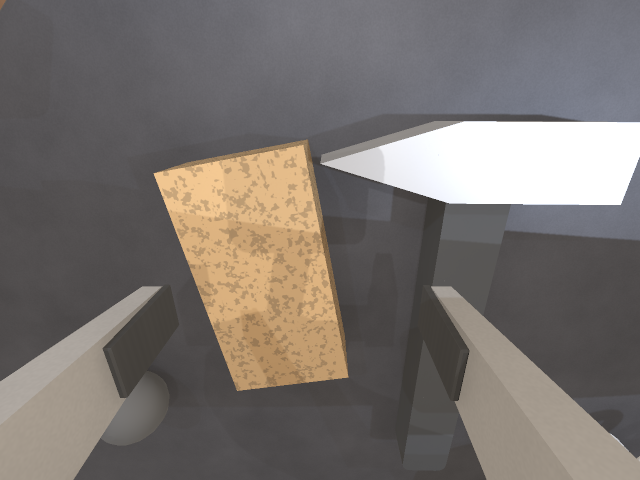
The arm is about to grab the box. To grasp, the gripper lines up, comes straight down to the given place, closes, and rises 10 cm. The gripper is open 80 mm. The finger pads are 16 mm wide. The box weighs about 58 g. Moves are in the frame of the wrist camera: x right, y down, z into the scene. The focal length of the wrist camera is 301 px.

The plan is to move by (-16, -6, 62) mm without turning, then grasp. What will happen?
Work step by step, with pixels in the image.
Open fingertips: (201, 268) and (351, 268)
Their height above the table: 9 mm
Way in: clear.
The fingers overlap it by 23 mm from their tips.
Width at the pads: 63 mm
Once gripped, the pads press on it about 10° from head-on.
Weight: about 58 g
Center of mass: (270, 272), 1 mm horizontally from the middle of where it's gripped
The pads can hold that.
Answer: It's held firmly, and lifts cleanly.

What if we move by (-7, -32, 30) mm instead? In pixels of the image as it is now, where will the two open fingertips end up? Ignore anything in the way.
(192, 216) and (379, 215)
